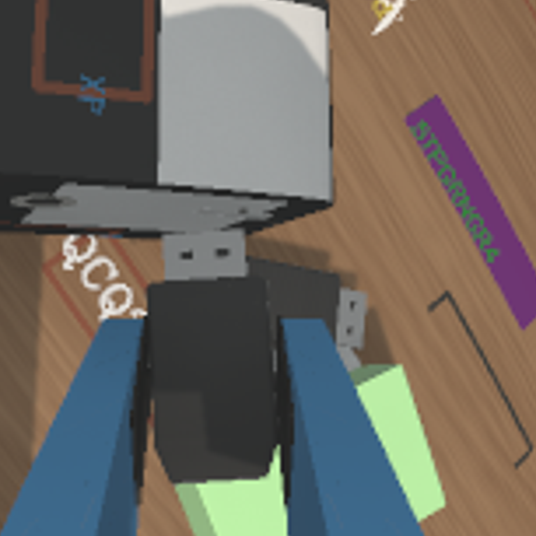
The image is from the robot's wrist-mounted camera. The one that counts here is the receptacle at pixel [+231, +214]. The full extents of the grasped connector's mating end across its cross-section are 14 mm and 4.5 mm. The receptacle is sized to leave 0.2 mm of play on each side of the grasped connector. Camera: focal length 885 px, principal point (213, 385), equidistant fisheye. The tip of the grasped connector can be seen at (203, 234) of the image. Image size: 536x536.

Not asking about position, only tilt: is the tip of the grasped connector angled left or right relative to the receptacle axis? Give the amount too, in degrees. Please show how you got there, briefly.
Tip at (203, 234)
30 mm back along its center line: (214, 404)
If it were straight, that would be at (203, 406)
The difference has a component of 11.4 px right
At about 5.86 px/mm, that's 11.4 / 5.86 = 1.9 mm
Its rear end leans asin(1.9 / 30) = 4° that way, so its tip points left
Final answer: Left, 4°
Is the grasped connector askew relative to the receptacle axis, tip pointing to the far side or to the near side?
Far side
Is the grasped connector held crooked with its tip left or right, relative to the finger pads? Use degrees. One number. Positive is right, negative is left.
-4
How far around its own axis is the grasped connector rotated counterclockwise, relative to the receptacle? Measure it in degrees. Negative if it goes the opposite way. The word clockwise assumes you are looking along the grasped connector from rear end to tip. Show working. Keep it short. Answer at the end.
Across its tip, its midline runs from (163, 237) to (243, 232)
Matched to the receptacle, that would run from (165, 232) to (239, 237)
So it's rolled about 24° counterclockwise
Final answer: 24
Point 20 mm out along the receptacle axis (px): (232, 316)
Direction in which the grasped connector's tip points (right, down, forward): [-0.06, -0.99, 0.15]
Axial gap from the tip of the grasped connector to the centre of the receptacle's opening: 6.7 mm
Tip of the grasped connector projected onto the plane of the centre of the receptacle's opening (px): (203, 197)
